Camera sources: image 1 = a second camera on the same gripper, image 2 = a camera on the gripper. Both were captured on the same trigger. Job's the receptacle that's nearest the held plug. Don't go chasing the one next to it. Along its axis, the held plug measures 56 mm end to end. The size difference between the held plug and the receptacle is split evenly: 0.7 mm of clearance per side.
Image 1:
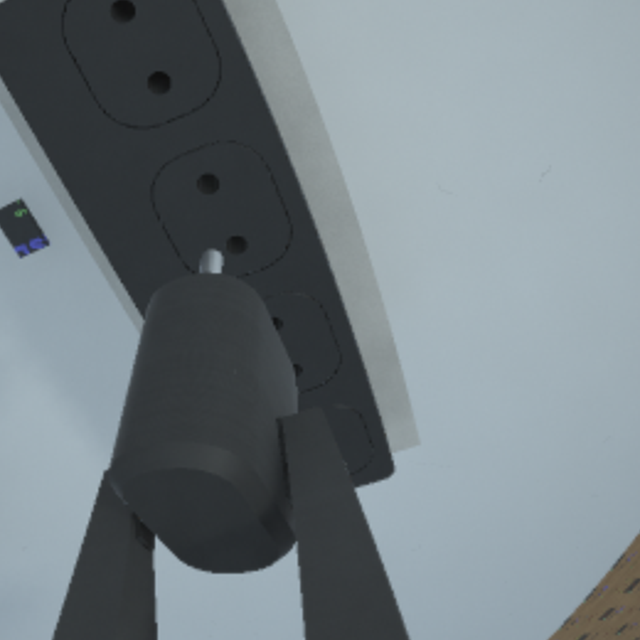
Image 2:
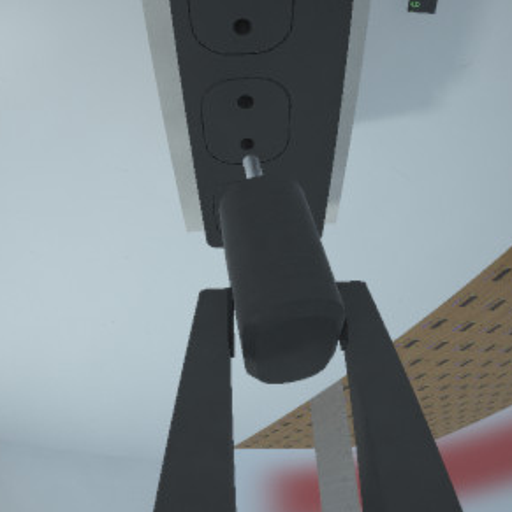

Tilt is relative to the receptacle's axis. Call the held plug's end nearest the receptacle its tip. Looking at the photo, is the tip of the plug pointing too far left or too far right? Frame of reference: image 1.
It's pointing too far right.

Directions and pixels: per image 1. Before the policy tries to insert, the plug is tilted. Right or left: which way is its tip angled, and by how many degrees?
Right, 5 degrees

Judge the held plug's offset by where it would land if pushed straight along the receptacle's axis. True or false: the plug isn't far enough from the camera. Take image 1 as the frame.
False

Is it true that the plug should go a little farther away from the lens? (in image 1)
No

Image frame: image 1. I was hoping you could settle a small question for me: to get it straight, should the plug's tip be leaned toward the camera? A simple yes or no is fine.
No
